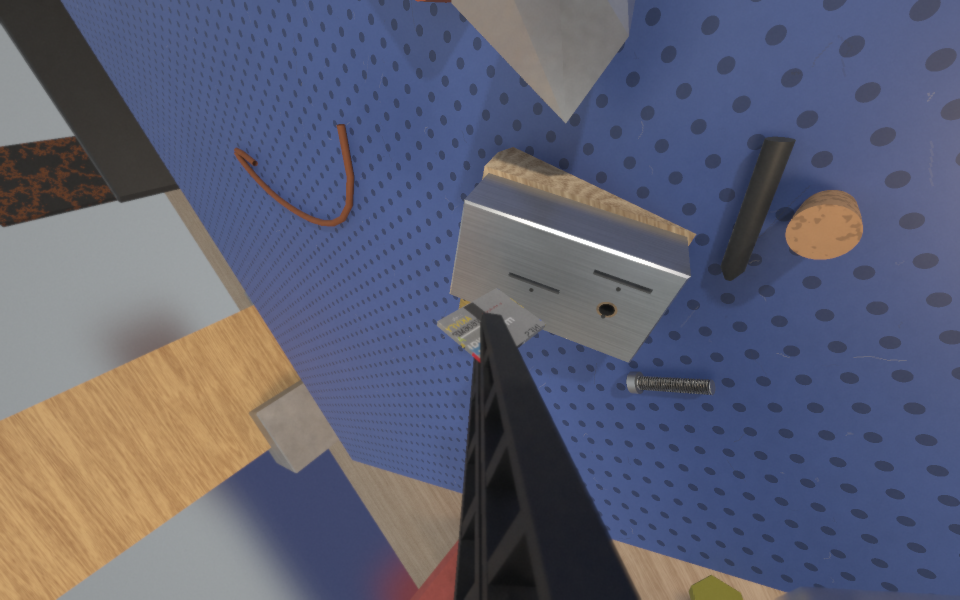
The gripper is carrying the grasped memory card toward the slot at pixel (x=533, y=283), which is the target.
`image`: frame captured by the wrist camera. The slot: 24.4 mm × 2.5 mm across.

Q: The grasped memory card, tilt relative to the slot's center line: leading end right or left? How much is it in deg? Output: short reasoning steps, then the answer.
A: Leading end at (520, 307)
30 mm back along its center line: (466, 342)
If it were straight, that would be at (495, 364)
The difference has a component of 35.0 px left
At about 3.1 px/mm, that's 35.0 / 3.1 = 11.3 mm
Its rear end leans asin(11.3 / 30) = 22° that way, so its leading end points right
Answer: Right, 22°

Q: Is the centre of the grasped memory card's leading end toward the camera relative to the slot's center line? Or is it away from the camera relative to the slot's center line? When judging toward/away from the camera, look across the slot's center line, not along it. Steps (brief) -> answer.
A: Leading end at (520, 307), slot at (533, 283)
Gap along the axis ≈ 32.4 mm
Pushed straight in, it lands at (539, 261)
Its miss has a component of 22.1 px toward the camera
Scale that way ≈ 1.83 px/mm
Offset = 22.1 / 1.83 = 12.1 mm
Answer: Toward

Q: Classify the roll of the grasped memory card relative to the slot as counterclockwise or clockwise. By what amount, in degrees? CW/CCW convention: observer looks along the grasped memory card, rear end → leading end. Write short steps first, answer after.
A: Across its leading end, its midline runs from (496, 289) to (545, 325)
Matched to the slot, that would run from (496, 290) to (545, 325)
So it's rolled about 1° clockwise
Answer: Clockwise, 1°

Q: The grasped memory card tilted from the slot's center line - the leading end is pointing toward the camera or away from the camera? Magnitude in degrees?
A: Away, 3°
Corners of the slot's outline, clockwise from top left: (509, 271), (560, 290), (558, 294), (508, 276)
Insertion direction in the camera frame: [0.35, -0.60, 0.72]
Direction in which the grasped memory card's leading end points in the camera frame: [0.66, -0.38, 0.65]
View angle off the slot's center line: 38°
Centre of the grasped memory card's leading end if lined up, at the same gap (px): (514, 329)
